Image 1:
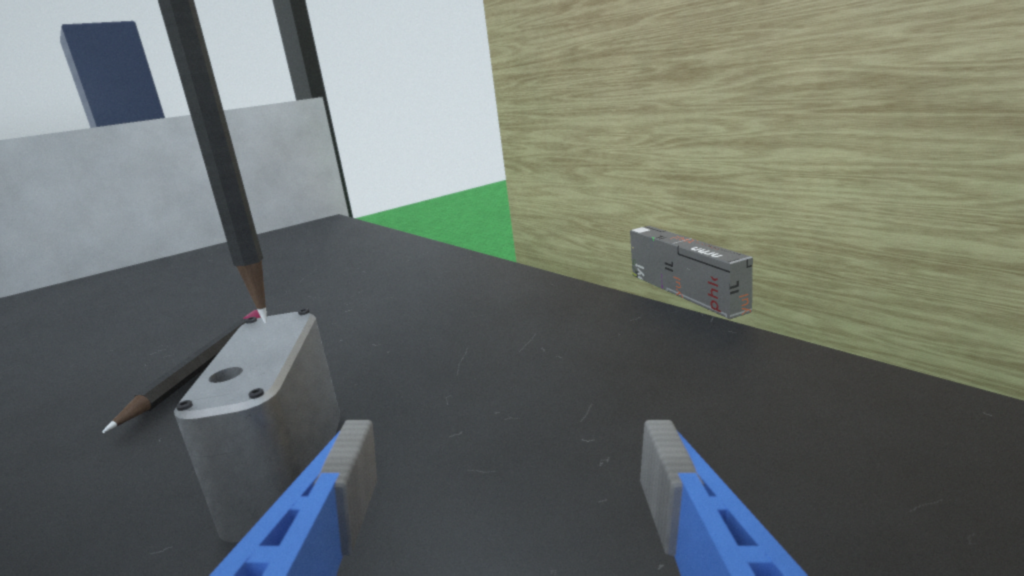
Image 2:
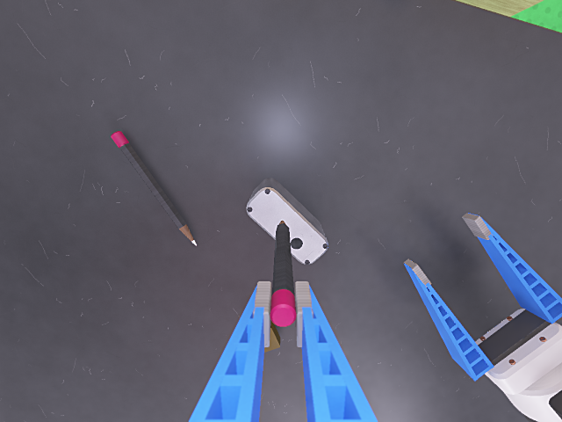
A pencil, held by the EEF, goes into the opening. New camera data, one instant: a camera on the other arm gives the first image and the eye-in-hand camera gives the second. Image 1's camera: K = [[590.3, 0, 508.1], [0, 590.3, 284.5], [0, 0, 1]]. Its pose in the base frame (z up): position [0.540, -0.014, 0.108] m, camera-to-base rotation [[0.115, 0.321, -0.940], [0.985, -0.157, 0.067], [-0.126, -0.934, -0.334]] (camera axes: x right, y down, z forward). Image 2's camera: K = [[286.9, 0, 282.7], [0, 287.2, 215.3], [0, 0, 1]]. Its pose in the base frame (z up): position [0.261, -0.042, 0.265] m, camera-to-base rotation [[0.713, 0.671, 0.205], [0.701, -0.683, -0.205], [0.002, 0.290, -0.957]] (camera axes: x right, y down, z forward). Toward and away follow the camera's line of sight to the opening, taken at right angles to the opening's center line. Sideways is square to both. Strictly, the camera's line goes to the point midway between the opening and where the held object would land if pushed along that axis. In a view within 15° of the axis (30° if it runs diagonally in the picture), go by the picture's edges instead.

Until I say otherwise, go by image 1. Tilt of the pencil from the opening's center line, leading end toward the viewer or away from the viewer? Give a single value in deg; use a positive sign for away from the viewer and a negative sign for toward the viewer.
0
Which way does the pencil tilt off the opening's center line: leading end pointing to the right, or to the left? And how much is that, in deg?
left, 1 deg
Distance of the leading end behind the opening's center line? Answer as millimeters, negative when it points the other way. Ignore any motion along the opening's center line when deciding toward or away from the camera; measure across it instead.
21.6
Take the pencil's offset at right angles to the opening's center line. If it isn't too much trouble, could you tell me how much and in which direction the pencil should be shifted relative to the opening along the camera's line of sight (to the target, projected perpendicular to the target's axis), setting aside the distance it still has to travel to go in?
21.6 mm toward the camera
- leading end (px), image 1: (265, 322)
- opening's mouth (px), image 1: (225, 374)
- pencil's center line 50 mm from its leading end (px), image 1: (231, 198)
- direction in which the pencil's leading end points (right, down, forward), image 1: [0.12, 0.94, 0.33]
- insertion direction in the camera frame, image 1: [0.13, 0.93, 0.33]
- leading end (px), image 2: (282, 220)
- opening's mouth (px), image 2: (296, 243)
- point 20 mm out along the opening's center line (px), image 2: (297, 252)
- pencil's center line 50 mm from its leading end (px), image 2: (282, 241)
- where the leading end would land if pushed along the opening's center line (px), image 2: (282, 217)
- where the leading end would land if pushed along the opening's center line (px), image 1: (270, 339)
